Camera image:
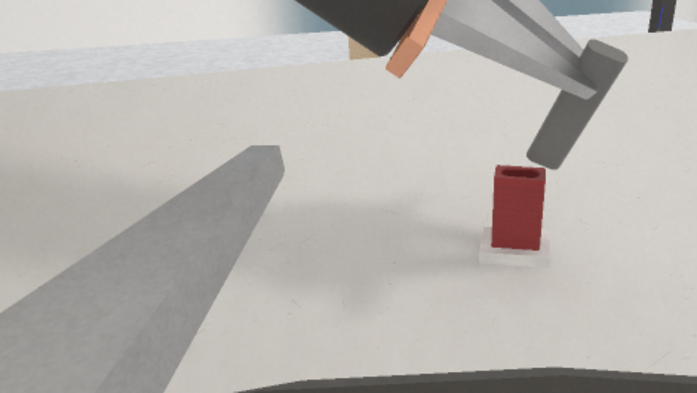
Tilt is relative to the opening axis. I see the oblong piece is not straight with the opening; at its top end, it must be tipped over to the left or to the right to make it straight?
It must be tipped to the left.

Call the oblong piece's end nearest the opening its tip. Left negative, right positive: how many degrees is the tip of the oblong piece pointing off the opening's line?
-18°

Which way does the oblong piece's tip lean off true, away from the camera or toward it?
Away

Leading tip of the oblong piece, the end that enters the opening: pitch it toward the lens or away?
Toward the lens

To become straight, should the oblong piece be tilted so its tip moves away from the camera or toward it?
It should be tilted so its tip moves toward the camera.

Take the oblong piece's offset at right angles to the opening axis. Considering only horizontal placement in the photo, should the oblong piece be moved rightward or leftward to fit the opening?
It should be moved leftward.
